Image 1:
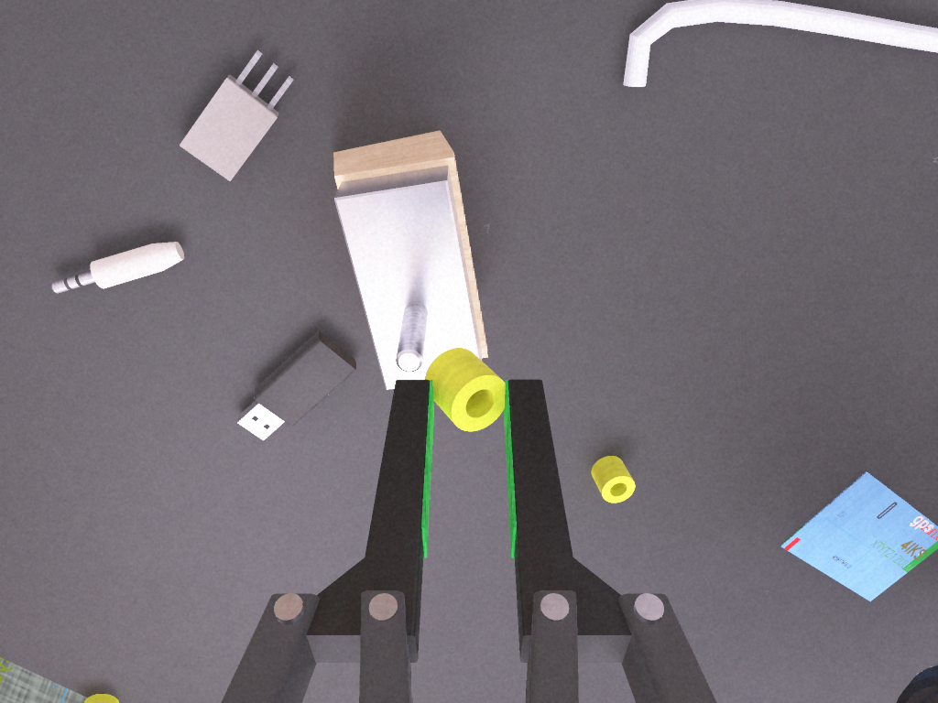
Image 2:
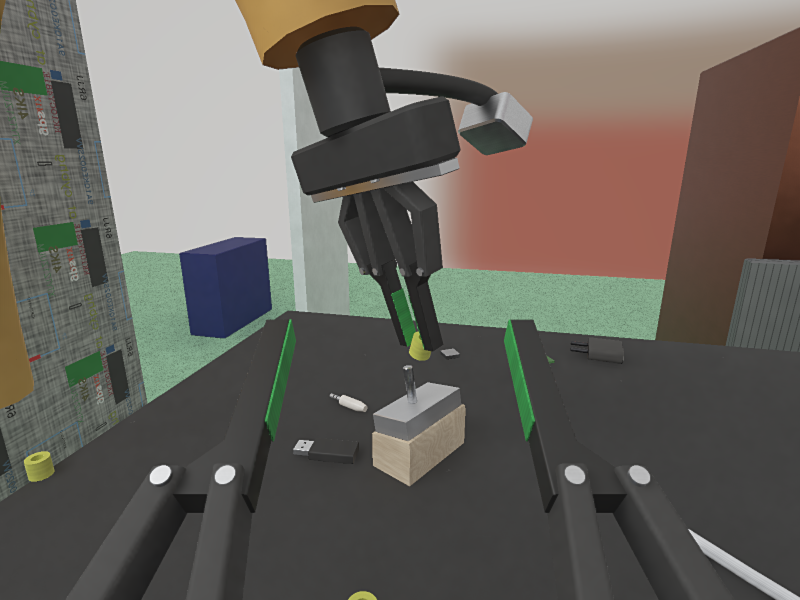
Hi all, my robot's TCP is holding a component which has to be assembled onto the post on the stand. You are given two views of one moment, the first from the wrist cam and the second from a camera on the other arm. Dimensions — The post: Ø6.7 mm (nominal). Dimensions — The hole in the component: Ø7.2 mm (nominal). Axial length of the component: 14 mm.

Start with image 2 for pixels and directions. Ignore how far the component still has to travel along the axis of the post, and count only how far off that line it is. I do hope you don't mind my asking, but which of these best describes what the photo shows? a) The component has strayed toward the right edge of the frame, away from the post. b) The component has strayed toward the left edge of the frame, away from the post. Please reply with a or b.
a
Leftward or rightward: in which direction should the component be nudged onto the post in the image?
Leftward
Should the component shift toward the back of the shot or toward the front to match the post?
Toward the back
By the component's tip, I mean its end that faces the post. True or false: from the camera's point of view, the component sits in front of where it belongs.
True
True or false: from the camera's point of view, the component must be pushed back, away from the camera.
True
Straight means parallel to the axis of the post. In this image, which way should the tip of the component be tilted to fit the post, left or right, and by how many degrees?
Right, 18 degrees
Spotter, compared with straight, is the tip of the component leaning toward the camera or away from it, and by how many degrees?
Away from the camera, 23°
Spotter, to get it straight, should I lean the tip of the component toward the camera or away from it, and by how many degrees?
Toward the camera, 23°
